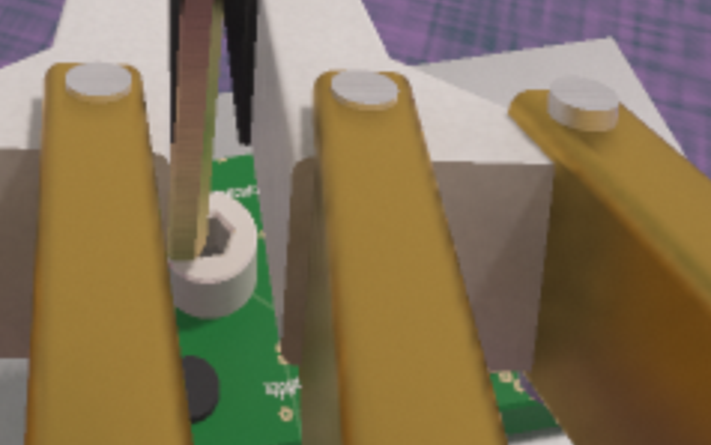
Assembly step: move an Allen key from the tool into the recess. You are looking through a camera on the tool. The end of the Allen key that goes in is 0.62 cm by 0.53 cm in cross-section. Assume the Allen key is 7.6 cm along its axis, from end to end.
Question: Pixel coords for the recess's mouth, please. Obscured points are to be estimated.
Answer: (207,234)

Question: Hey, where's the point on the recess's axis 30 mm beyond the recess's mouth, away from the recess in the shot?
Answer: (200,83)

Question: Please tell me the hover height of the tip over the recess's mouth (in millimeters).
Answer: 3 mm

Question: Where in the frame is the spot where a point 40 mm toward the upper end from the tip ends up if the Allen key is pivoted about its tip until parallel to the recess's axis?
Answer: (168,29)

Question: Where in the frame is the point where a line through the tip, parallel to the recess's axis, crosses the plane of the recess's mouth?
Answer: (183,260)

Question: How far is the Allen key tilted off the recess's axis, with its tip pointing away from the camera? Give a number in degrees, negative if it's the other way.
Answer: -4

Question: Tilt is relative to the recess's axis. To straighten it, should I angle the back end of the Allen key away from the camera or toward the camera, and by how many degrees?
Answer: Toward the camera, 4 degrees

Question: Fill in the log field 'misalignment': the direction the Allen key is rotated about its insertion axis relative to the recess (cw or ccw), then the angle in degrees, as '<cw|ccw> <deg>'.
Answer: cw 8

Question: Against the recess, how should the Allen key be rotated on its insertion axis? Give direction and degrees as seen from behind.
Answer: Anticlockwise 8°

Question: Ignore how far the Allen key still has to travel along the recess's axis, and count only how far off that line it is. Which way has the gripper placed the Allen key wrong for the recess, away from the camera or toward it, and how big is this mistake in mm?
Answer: Toward the camera, 4 mm.

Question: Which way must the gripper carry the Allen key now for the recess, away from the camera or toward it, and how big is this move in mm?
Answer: Away from the camera, 4 mm.

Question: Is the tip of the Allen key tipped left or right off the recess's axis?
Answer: left

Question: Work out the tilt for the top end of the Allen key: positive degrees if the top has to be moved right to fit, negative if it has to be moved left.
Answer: -5°
